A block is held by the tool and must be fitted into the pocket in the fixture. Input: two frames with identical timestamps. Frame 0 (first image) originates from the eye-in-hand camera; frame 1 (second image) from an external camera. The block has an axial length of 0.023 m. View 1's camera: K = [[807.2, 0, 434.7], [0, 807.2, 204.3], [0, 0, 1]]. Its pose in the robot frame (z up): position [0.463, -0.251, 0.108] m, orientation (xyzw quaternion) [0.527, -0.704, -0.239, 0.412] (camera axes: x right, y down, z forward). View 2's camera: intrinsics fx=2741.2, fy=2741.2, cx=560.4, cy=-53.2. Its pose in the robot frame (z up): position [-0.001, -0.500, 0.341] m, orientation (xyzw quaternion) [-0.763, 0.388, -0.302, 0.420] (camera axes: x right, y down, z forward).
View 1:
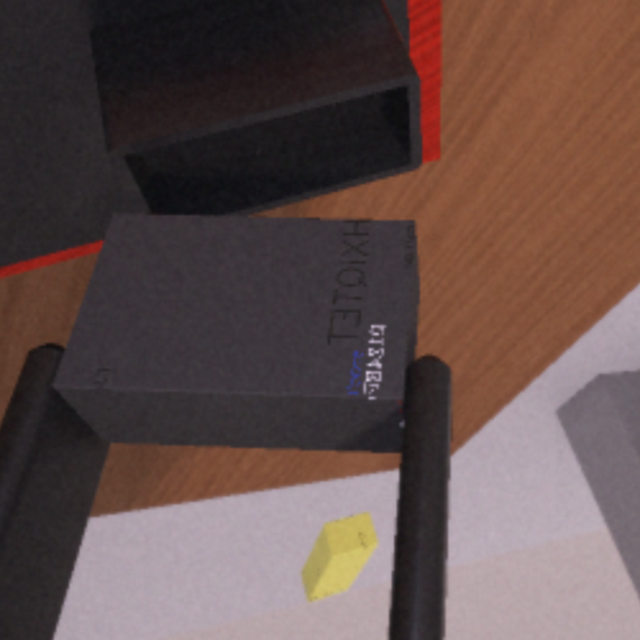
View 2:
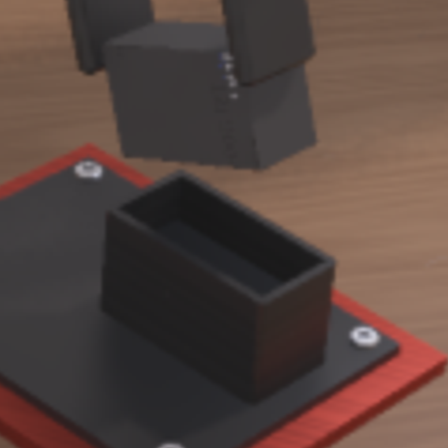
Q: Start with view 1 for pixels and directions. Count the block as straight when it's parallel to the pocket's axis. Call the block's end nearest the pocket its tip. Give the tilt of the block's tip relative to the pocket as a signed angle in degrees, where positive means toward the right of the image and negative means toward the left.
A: +22°

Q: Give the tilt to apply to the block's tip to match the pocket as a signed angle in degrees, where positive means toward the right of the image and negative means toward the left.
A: -22°

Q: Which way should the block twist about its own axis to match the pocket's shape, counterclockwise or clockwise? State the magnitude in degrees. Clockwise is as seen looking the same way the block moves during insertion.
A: 1° clockwise

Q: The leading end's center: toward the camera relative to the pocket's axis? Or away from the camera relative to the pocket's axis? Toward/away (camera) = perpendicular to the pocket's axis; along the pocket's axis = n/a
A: toward

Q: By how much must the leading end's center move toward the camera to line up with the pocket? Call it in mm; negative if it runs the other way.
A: -2.0

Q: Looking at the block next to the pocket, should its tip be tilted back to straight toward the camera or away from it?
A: Its tip should be tilted back toward the camera.

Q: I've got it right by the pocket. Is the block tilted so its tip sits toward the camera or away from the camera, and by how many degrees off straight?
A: Tip away from the camera, 2°
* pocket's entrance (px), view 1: (280,160)
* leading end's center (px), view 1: (275,252)
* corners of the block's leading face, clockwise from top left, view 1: (113,212), (415,219), (420,288), (152,281)
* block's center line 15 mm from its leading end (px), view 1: (254,355)
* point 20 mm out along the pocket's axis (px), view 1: (314,272)
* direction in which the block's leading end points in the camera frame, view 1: [0.04, -0.79, 0.61]
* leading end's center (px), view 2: (219,150)
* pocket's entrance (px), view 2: (221,234)
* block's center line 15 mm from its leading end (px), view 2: (205,77)
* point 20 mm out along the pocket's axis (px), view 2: (229,148)
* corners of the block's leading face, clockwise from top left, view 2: (122,157), (180,131), (317,144), (260,171)
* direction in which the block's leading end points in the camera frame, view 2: [0.14, 0.96, 0.22]
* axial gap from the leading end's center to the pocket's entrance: 16.6 mm
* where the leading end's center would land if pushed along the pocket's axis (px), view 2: (212,221)
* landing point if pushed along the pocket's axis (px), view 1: (249,159)
